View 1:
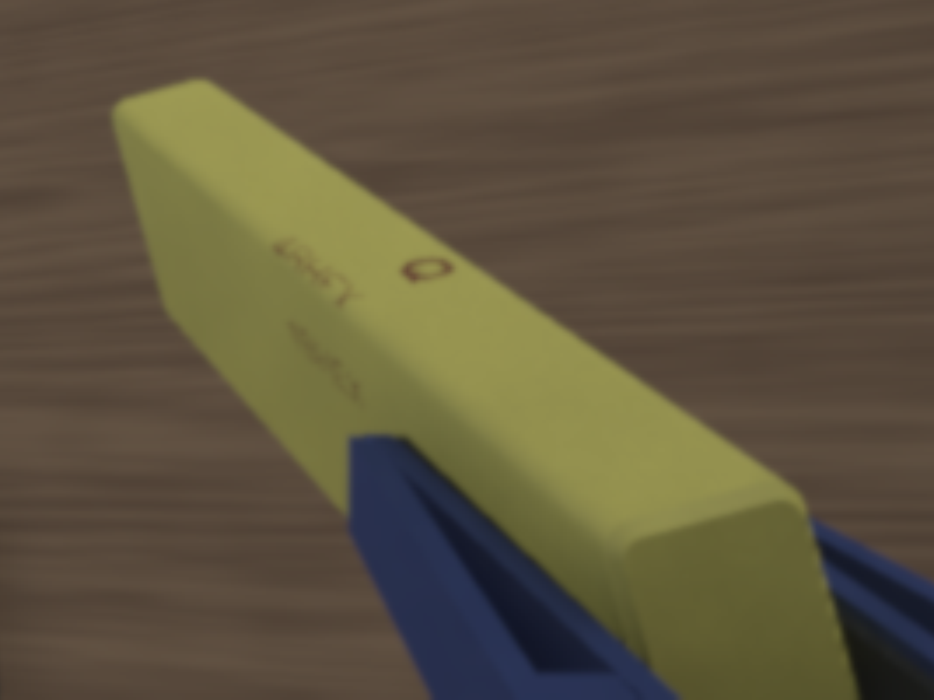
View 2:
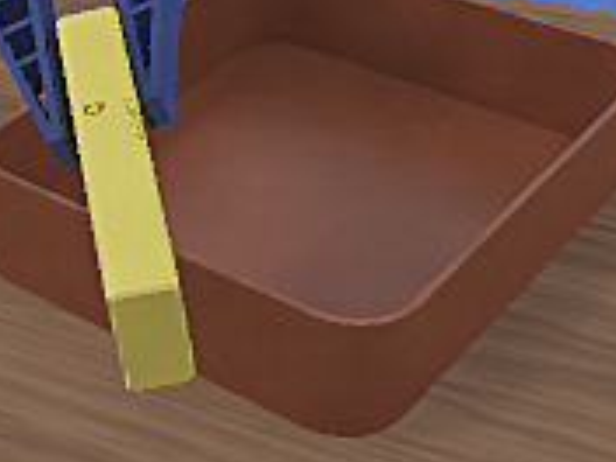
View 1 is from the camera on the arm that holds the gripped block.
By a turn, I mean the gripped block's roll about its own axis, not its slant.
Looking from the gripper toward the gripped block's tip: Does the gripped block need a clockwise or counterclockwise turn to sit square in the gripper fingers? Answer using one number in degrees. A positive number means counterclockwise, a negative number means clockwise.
-16

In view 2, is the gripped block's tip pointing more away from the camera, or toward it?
toward

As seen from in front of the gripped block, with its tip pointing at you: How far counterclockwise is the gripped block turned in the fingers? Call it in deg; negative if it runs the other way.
-16
